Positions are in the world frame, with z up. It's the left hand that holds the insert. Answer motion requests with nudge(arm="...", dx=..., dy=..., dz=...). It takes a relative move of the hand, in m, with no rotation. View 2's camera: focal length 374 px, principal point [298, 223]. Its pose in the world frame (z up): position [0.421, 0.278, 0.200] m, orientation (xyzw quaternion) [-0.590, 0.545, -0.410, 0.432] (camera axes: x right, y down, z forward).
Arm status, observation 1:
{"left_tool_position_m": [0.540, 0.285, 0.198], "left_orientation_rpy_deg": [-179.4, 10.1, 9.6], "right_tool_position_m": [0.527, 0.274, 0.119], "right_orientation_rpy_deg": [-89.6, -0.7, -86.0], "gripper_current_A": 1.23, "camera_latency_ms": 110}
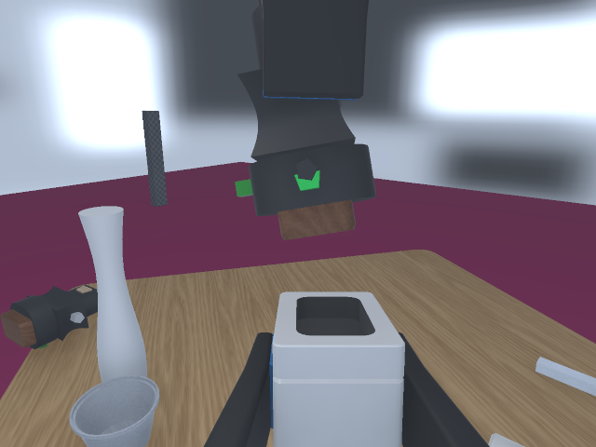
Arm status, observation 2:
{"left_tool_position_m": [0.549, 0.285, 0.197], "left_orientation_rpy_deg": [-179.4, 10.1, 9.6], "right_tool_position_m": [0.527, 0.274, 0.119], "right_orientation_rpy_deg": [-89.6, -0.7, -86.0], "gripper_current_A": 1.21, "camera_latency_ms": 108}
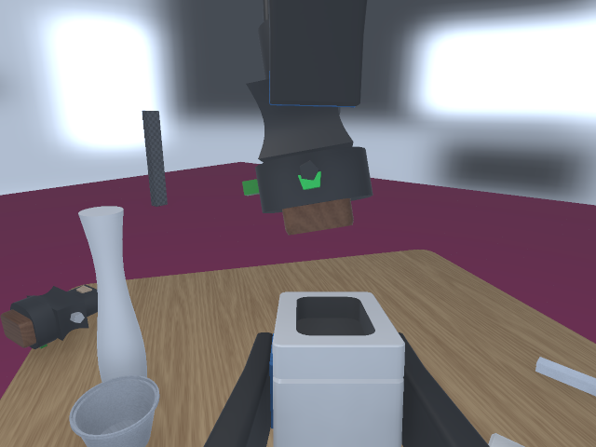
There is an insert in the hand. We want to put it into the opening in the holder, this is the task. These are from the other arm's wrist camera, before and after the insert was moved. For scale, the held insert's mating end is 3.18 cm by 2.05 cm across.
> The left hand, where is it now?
[0.549, 0.285, 0.197]

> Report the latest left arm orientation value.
[-179.4, 10.1, 9.6]

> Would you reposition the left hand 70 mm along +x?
nudge(arm="left", dx=0.070, dy=0.000, dz=0.000)
